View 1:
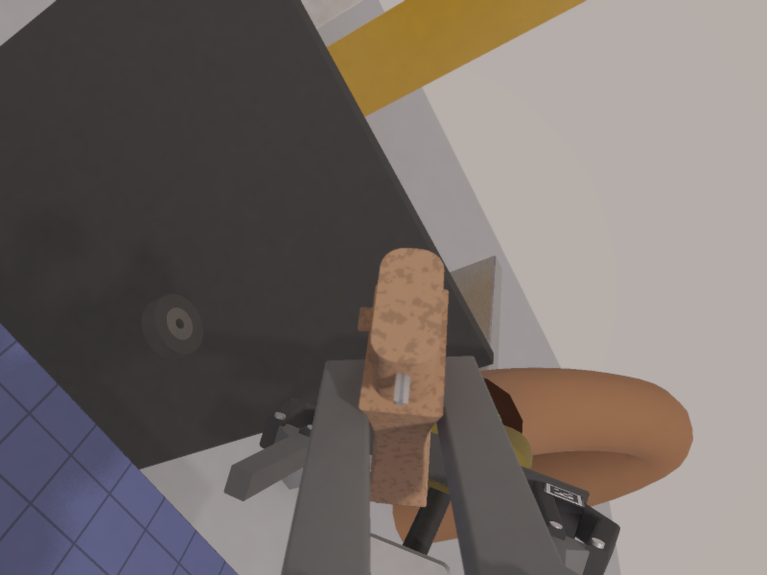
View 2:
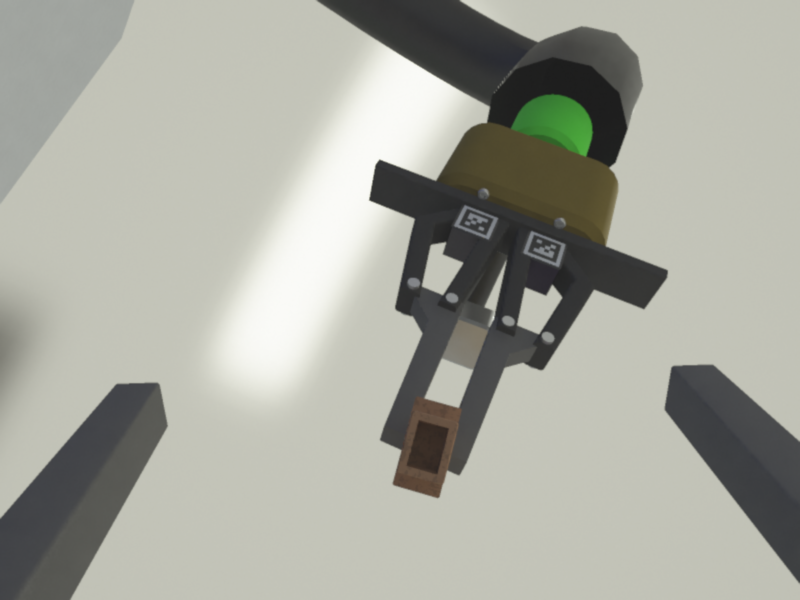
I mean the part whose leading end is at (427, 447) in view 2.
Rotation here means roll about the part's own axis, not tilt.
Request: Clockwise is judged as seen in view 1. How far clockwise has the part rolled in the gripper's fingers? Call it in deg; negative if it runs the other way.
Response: 8
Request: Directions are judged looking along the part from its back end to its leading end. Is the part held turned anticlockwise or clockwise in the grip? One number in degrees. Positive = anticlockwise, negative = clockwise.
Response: -8
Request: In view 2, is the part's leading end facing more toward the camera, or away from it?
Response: toward
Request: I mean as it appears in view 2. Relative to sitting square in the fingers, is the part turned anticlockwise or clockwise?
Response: anticlockwise
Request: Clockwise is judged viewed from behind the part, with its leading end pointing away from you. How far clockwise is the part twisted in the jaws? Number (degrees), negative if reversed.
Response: 8
